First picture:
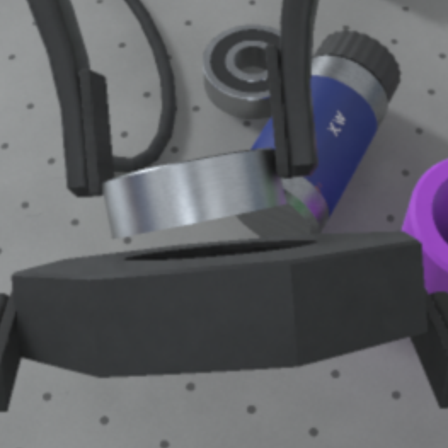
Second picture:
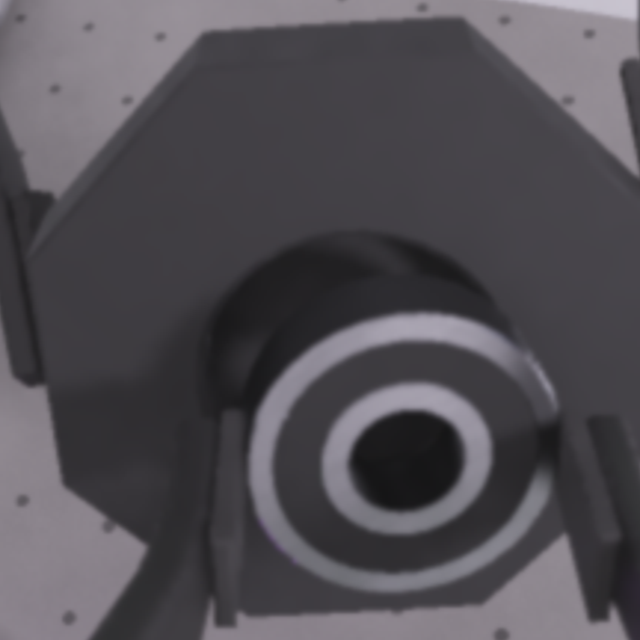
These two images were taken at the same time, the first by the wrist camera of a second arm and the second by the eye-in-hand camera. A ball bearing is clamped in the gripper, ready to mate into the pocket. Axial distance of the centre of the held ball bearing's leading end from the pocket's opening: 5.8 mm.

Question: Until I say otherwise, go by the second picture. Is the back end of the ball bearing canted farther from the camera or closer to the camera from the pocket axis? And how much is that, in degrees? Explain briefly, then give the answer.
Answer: If it were straight, the ball bearing would be seen about 29° from end-on
It's seen about 30° from end-on
Its back end leans 30 - 29 = 1° farther from the camera, so its leading end points closer to the camera
Answer: farther, 1°
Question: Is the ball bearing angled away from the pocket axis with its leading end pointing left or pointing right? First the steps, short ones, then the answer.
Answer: Leading end at (391, 413)
10 mm back along its center line: (405, 457)
If it were straight, that would be at (395, 458)
The difference has a component of 10.1 px right
At about 9.15 px/mm, that's 10.1 / 9.15 = 1.1 mm
Its back end leans asin(1.1 / 10) = 6° that way, so its leading end points left
Answer: left
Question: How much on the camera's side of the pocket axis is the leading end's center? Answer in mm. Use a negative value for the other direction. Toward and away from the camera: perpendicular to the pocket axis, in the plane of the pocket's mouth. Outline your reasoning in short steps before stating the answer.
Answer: The second picture: leading end at (391, 413), pocket at (355, 379)
The first picture: leading end at (199, 221), pocket at (220, 249)
Let g be the gap along the axis, d the offset away from the second picture's camera, and s the offset to the right in the second picture
s ≈ 3.9 mm
In the second picture it looks 4.2 mm out along the axis: 0.47 g + 0.88 d - 0.02 s = 4.2
In the first picture it looks 6.0 mm out along the axis: 1.0 g + 0.06 d + 0.01 s = 6.0
Solving: g = 5.9 mm, d = 1.7 mm
Answer: -1.7
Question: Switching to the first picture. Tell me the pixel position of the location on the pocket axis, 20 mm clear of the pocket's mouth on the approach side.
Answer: (211, 147)
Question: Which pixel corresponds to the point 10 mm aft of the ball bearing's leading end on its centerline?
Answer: (189, 171)
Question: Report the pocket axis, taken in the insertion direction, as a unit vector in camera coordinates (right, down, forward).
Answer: [0.09, 1.00, 0.04]
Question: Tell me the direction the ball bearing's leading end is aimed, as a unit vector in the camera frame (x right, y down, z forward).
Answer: [0.20, 0.98, 0.02]
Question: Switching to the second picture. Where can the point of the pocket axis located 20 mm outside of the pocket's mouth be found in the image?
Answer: (360, 466)
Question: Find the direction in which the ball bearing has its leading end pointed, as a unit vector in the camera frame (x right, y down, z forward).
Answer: [-0.10, -0.44, 0.89]
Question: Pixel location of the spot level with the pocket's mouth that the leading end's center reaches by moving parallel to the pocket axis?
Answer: (389, 389)
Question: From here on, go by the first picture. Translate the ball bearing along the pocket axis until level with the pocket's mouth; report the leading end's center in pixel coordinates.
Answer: (202, 250)
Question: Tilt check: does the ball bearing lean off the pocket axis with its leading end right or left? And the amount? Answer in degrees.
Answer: right, 6°
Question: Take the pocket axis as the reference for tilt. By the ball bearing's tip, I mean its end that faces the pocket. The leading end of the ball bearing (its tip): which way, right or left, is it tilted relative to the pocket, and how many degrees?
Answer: Right, 6°
